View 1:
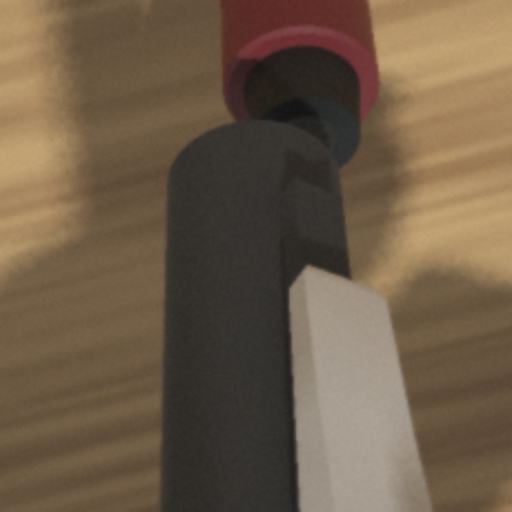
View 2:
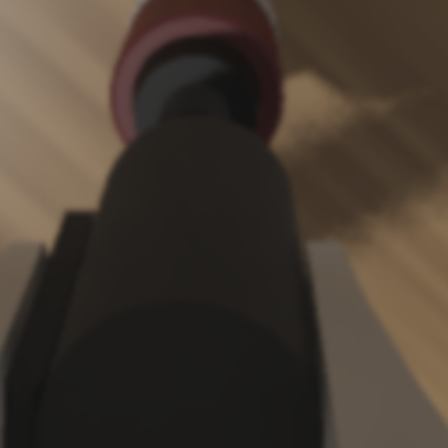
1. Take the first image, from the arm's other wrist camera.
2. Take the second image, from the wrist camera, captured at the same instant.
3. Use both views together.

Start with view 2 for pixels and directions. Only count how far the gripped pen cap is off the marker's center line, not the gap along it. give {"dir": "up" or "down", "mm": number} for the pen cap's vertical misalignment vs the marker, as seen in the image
{"dir": "down", "mm": 6.7}

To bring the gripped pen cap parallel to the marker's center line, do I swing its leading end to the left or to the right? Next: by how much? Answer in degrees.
0°
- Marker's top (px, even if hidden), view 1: (308, 173)
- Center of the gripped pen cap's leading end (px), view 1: (253, 182)
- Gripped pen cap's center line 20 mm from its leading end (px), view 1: (260, 336)
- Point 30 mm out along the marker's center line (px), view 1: (328, 407)
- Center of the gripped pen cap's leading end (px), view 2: (197, 209)
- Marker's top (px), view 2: (194, 129)
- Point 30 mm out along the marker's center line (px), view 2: (185, 221)
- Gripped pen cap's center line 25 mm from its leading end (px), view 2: (190, 300)
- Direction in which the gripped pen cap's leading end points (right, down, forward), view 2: [0.00, -0.19, 0.98]
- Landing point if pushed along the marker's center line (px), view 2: (198, 197)
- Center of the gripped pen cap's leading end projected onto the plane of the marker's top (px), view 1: (252, 155)

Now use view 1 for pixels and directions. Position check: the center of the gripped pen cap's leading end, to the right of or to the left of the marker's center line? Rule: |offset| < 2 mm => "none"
Left

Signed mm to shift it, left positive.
-5.9 mm
